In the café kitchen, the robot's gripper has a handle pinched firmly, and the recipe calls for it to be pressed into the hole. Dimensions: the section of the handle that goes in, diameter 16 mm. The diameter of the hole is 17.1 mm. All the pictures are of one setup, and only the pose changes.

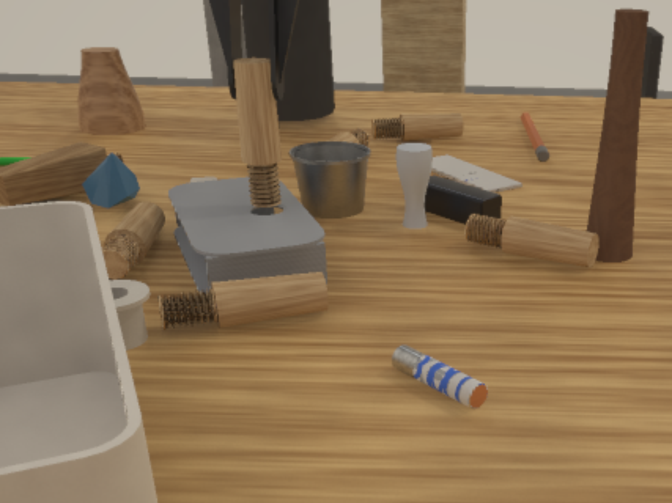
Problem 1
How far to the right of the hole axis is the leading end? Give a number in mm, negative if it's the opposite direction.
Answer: 0.0
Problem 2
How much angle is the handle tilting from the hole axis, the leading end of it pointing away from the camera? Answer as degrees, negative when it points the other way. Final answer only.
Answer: 0.0

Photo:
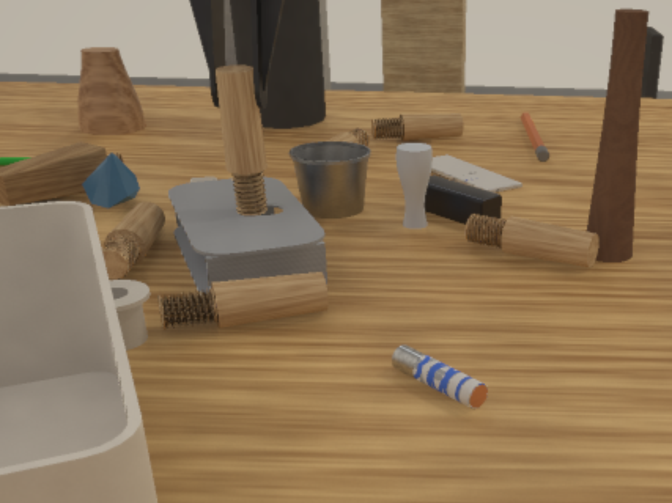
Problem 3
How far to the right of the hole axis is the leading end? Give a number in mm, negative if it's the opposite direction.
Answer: -7.3
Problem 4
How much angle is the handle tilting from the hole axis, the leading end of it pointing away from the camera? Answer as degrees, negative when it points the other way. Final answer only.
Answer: 2.3

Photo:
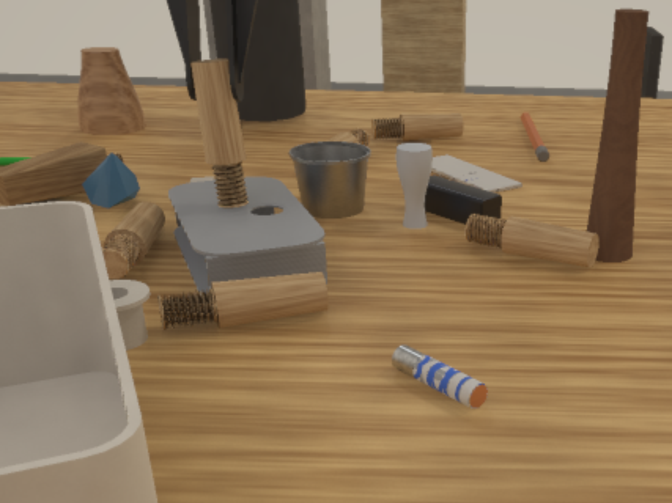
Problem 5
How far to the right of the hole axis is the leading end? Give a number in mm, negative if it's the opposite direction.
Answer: -16.4
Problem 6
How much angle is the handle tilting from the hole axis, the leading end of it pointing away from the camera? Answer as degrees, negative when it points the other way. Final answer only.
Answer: -4.5
